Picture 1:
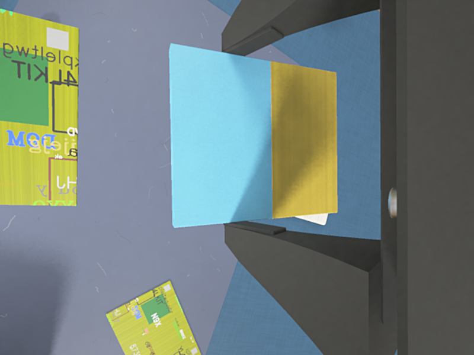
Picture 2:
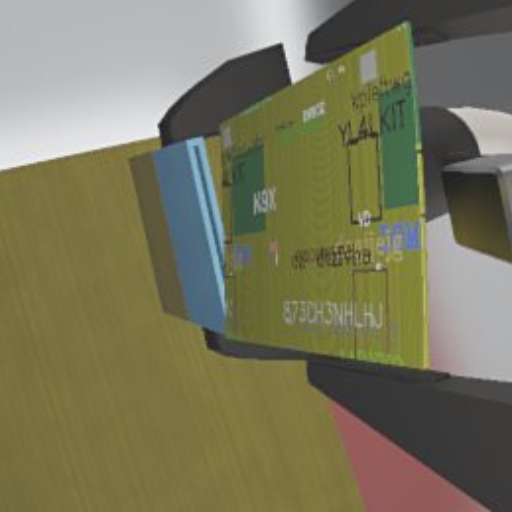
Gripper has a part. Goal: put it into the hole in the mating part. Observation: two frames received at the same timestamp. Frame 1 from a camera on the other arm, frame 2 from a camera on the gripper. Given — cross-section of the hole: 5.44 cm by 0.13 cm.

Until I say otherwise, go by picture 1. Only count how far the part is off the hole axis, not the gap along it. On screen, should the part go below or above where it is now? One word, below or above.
below
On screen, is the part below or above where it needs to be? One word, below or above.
above
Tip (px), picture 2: (224, 230)
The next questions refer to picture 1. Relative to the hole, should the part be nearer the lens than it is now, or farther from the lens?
Nearer
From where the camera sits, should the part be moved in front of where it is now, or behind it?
in front
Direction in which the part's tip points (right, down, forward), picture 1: [0.93, 0.06, 0.38]
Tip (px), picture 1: (77, 123)
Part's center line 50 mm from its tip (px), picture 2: (315, 212)
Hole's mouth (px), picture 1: (171, 137)
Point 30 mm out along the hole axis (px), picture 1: (61, 132)
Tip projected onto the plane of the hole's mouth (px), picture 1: (169, 128)
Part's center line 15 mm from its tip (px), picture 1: (16, 115)
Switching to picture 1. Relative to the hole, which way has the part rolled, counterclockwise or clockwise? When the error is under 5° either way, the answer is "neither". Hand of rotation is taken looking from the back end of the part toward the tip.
Clockwise
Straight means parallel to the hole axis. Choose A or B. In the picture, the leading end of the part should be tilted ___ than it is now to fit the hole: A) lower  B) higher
B
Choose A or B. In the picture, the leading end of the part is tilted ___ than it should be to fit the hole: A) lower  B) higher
A
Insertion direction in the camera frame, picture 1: [0.93, -0.02, 0.37]
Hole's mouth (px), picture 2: (216, 237)
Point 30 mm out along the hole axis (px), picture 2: (258, 240)
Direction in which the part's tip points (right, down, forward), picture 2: [-0.27, 0.08, 0.96]
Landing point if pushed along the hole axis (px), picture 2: (189, 229)
